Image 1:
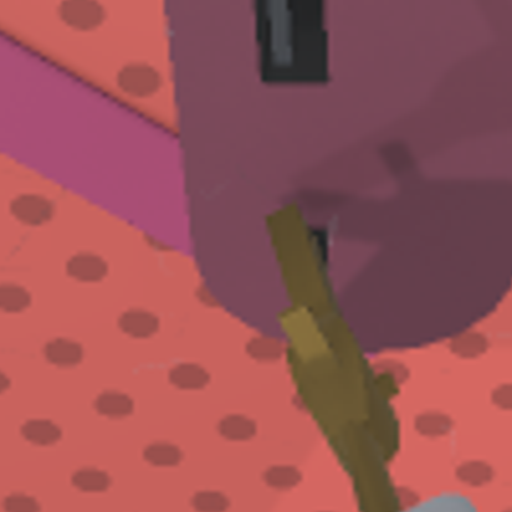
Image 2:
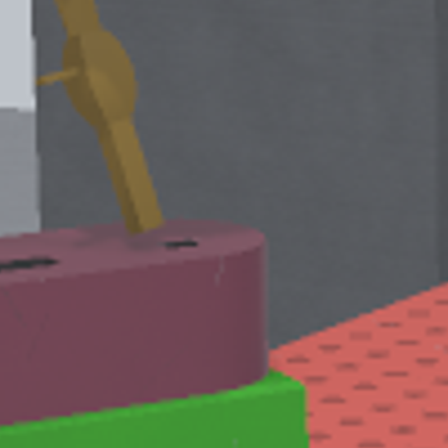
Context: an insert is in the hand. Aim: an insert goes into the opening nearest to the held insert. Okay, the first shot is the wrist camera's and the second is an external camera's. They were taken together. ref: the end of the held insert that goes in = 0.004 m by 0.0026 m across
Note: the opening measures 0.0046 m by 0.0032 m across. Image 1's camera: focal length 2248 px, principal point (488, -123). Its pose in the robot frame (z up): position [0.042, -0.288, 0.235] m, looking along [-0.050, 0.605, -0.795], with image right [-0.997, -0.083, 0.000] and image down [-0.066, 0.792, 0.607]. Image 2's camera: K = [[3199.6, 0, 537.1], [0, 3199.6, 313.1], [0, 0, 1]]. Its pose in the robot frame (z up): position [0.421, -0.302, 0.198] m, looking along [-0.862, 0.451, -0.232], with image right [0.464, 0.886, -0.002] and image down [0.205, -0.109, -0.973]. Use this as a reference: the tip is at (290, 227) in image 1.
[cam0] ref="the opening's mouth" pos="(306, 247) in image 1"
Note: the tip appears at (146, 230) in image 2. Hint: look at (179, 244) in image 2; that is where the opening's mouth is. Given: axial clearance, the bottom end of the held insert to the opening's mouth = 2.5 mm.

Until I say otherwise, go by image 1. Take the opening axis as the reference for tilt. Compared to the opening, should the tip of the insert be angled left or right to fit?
Right.
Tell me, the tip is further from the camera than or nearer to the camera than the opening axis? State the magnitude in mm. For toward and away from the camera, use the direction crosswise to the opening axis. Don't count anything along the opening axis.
4.8 mm nearer
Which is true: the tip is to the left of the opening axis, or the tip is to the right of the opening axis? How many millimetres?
1.4 mm left
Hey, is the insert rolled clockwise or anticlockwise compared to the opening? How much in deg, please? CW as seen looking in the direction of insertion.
Can't tell exactly from this view: somewhere between 7 degrees anticlockwise and 41 degrees anticlockwise. I'd look again from closer, or from another side.
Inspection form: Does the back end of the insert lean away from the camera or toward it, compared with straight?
The back end leans 12° toward the camera.
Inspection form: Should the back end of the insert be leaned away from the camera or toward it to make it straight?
The back end should be leaned 12° away from the camera.
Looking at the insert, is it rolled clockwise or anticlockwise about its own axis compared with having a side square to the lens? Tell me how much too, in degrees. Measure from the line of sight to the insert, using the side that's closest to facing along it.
Hard to tell from this view: probably between 16 degrees clockwise and 18 degrees anticlockwise. I'd look again from closer, or from another side.
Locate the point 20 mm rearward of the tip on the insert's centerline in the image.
(343, 393)
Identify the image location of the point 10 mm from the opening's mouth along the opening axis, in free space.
(298, 345)
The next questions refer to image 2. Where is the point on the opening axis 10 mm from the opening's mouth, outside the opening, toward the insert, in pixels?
(177, 167)
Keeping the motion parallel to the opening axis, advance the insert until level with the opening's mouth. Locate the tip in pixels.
(147, 250)
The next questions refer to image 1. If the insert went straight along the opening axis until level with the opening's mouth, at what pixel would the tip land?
(292, 203)
